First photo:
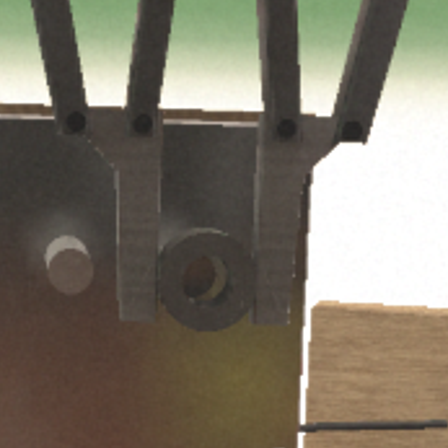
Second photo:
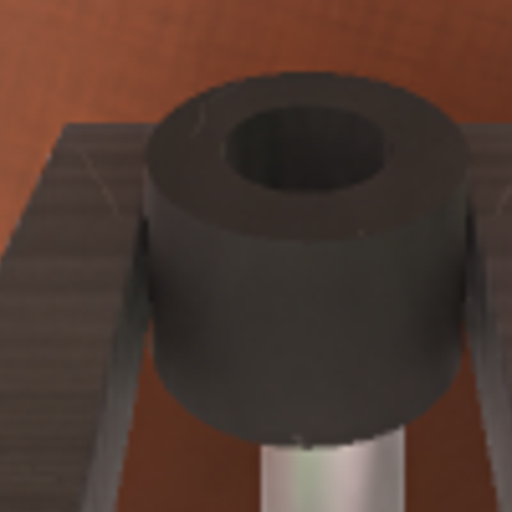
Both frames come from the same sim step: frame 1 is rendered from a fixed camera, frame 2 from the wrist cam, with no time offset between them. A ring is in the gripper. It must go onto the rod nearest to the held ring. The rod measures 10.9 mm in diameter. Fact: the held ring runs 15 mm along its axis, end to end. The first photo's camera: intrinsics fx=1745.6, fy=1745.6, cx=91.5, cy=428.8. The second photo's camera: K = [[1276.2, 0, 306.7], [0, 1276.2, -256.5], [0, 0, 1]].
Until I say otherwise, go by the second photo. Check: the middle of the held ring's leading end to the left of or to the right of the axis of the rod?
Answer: left

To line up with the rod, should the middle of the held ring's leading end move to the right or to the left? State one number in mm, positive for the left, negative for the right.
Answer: -1.9

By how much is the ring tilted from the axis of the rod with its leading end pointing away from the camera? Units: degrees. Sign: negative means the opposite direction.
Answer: 0
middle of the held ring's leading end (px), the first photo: [201, 275]
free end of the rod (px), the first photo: [193, 274]
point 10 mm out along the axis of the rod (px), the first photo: [197, 278]
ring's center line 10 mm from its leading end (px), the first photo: [205, 279]
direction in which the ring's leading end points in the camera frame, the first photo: [-0.04, -0.18, 0.98]
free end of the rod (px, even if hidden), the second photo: [333, 351]
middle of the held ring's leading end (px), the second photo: [307, 335]
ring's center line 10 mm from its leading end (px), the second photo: [307, 214]
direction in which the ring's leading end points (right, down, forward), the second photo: [0.00, 0.98, 0.22]
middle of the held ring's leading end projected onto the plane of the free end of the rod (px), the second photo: [307, 350]
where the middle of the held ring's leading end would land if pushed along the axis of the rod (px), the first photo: [201, 275]

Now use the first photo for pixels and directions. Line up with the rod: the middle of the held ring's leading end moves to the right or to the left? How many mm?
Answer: 1.9 mm left

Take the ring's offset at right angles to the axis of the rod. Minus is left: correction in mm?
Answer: -1.9 mm
